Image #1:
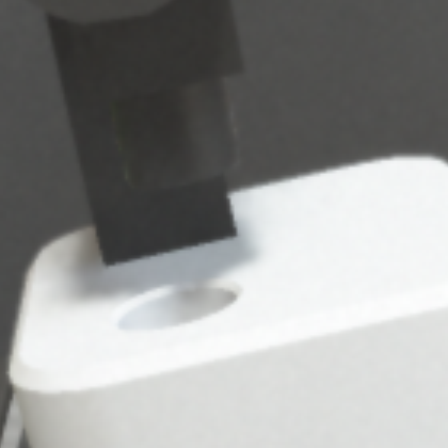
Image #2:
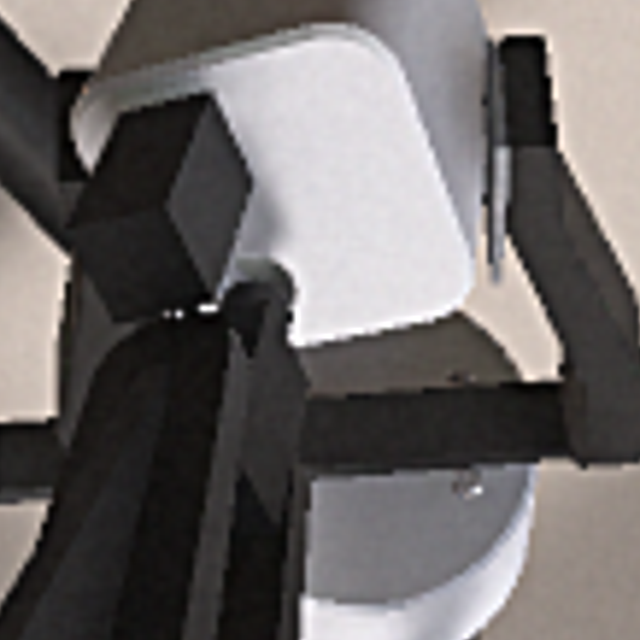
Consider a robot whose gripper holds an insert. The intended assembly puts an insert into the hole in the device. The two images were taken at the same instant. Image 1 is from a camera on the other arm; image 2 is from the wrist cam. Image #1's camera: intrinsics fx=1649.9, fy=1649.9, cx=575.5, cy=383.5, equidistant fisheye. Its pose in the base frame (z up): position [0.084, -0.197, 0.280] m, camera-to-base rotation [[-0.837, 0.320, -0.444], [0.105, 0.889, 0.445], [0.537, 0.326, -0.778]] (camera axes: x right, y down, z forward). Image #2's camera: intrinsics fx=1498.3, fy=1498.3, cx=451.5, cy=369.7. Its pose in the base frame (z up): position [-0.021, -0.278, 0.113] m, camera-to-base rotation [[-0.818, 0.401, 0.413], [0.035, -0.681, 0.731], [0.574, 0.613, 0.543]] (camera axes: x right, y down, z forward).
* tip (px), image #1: (184, 171)
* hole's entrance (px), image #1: (175, 304)
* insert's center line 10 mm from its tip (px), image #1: (153, 23)
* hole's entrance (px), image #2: (255, 288)
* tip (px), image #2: (254, 310)
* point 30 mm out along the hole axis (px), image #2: (197, 485)
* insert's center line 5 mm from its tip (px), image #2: (246, 341)
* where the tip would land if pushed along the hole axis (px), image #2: (268, 264)
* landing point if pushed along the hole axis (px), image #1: (209, 284)

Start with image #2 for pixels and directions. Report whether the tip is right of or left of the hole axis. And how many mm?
right, 0.5 mm

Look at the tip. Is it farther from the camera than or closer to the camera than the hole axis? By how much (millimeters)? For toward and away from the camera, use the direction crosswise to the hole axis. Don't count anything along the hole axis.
closer, 3.5 mm

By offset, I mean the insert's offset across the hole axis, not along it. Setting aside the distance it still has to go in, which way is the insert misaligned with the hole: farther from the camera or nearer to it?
Nearer

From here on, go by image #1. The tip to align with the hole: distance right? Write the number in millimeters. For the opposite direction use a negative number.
-2.5

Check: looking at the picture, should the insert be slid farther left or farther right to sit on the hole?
Farther left
